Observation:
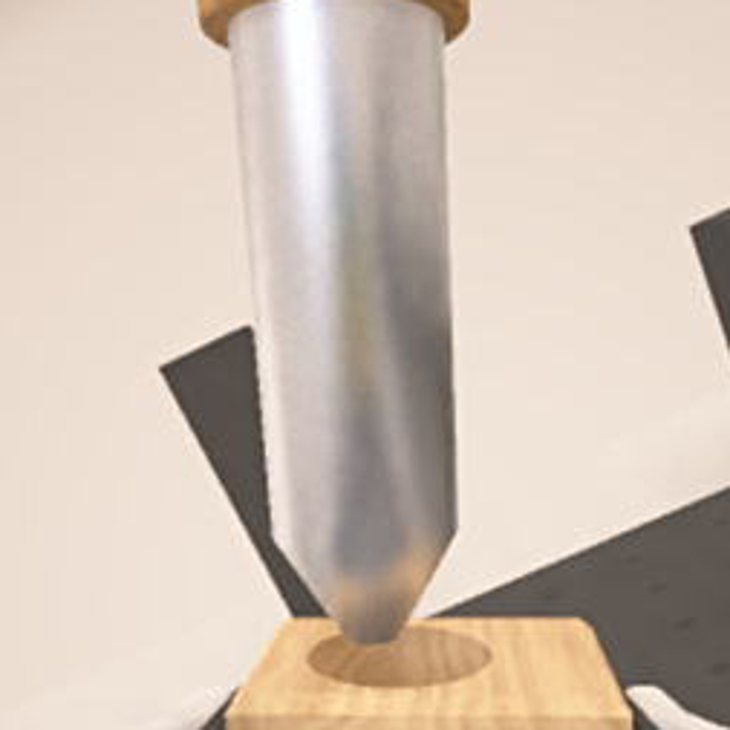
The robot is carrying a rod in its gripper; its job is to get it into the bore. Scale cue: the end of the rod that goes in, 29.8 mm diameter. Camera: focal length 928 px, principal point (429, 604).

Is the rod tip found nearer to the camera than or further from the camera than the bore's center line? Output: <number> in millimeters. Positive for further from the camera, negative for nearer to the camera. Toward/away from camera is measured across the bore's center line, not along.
+3.8

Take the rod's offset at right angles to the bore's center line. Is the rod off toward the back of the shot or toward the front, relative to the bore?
Toward the back

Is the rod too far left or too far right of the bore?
left

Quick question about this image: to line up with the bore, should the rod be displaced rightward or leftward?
It should be displaced rightward.
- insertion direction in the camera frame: [0.00, 0.96, 0.28]

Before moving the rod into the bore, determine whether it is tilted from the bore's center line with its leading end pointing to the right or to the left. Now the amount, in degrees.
2.1° right

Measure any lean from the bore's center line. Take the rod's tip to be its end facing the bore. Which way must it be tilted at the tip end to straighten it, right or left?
left

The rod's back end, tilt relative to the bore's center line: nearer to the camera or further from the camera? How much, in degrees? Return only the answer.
0.2° further
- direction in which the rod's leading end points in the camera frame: [0.04, 0.96, 0.28]
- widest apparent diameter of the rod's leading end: 54 px
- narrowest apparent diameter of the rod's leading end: 17 px
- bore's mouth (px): (399, 654)
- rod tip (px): (373, 636)
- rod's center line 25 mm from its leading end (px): (364, 486)
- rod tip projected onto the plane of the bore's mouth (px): (373, 647)
